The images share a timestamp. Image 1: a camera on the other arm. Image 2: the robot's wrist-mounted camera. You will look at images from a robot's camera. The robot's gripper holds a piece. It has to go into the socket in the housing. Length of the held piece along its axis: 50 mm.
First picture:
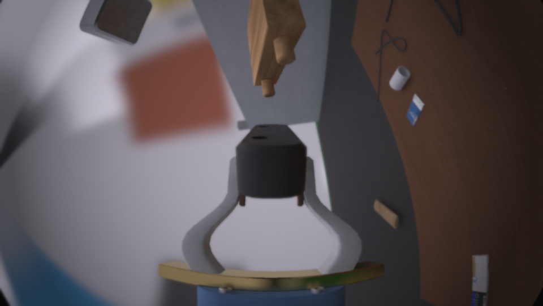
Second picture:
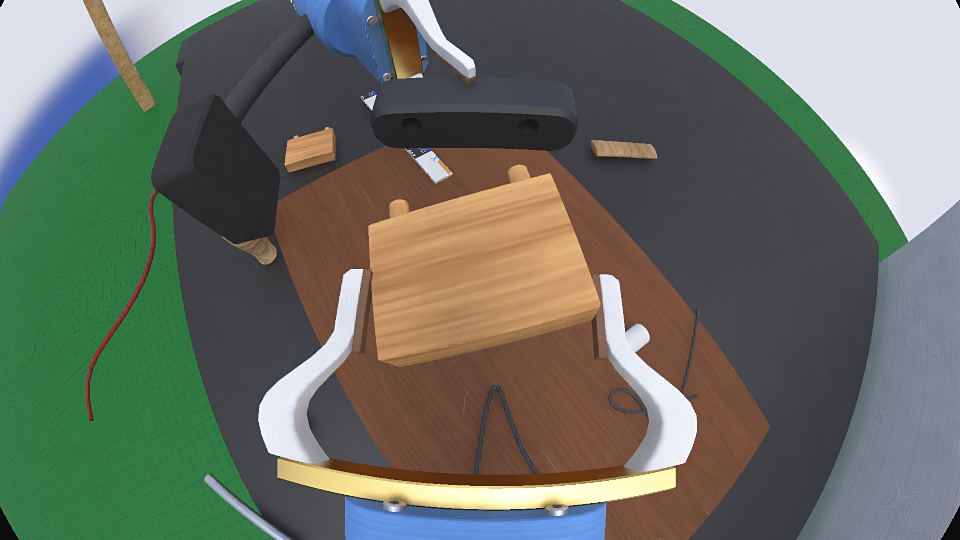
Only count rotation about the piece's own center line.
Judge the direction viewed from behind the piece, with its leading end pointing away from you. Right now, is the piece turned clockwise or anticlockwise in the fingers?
anticlockwise
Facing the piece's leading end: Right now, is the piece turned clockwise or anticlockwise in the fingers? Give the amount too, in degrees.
11° clockwise
